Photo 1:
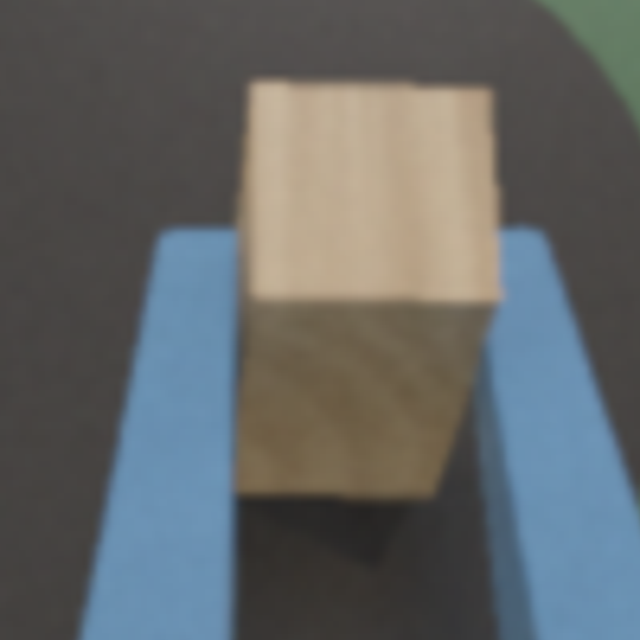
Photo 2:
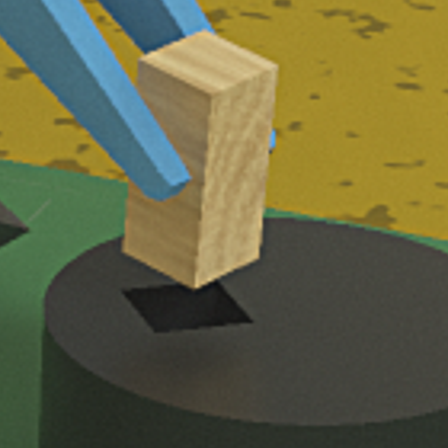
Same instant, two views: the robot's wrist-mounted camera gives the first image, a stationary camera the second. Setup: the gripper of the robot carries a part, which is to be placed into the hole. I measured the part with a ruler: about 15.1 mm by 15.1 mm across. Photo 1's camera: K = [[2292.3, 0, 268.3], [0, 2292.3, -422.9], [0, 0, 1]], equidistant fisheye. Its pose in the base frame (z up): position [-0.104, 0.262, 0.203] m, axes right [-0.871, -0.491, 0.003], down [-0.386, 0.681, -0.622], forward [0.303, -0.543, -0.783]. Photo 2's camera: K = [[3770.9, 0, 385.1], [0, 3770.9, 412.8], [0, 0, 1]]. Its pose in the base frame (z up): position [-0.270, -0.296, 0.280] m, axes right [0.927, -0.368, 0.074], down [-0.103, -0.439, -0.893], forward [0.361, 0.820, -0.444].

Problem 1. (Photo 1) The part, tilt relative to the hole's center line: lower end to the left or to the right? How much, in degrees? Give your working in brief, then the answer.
Lower end at (328, 401)
30 mm back along its center line: (368, 220)
If it were straight, that would be at (341, 257)
The difference has a component of 24.0 px to the right
At about 15.76 px/mm, that's 24.0 / 15.76 = 1.5 mm
Its top leans asin(1.5 / 30) = 3° that way, so its lower end points to the left
Answer: 3° left
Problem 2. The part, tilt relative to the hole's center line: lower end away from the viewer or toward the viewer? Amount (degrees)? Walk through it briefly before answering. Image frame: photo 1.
If it were straight, the part would be seen about 18° from end-on
It's seen about 24° from end-on
Its top leans 24 - 18 = 6° away from the viewer, so its lower end points toward the viewer
Answer: 6° toward
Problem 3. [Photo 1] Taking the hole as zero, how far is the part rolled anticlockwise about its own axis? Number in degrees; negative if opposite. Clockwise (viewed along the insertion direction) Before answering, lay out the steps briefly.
Across its lower end, its midline runs from (227, 399) to (428, 402)
Matched to the hole, that would run from (239, 357) to (418, 445)
So it's rolled about 28° anticlockwise
Answer: 28
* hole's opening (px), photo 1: (329, 435)
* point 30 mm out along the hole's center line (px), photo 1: (341, 306)
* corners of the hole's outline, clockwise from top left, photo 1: (285, 305), (470, 393), (375, 571), (185, 476)
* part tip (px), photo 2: (190, 254)
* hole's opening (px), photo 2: (186, 306)
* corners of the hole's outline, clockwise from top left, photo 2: (119, 290), (216, 279), (254, 322), (155, 333)
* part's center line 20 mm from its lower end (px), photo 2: (201, 142)
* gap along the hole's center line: 8.9 mm
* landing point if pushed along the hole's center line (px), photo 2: (188, 305)
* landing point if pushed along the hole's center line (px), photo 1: (325, 435)
